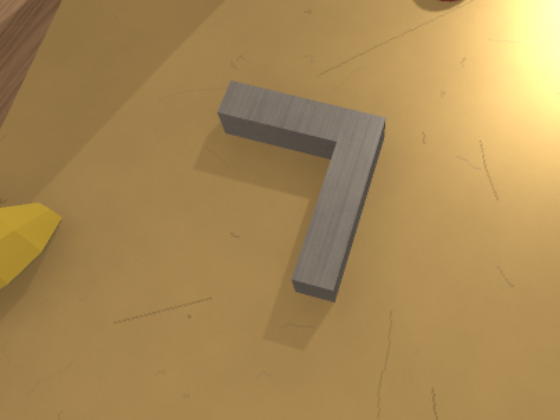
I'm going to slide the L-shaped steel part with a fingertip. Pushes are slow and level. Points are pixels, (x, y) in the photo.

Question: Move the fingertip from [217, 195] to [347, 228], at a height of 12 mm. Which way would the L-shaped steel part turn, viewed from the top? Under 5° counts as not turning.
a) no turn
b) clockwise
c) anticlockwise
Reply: c
